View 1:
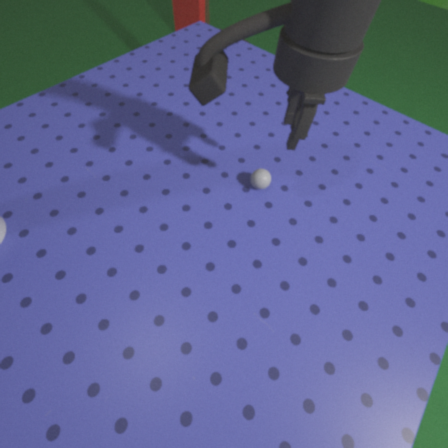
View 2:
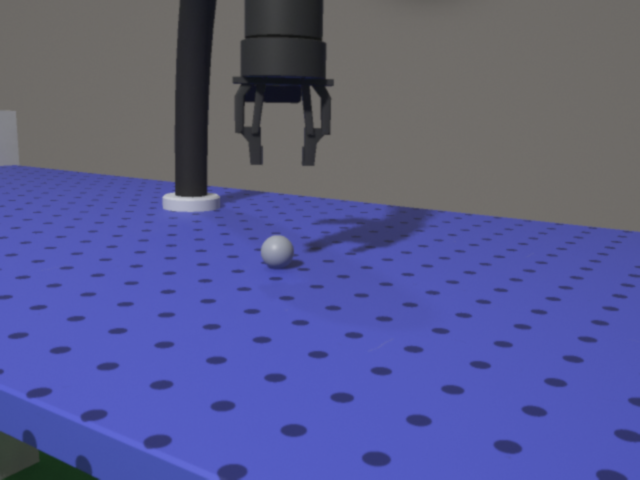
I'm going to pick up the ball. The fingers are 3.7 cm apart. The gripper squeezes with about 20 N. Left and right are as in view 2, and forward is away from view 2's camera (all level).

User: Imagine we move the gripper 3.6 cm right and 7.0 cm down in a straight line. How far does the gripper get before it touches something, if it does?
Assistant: All the way
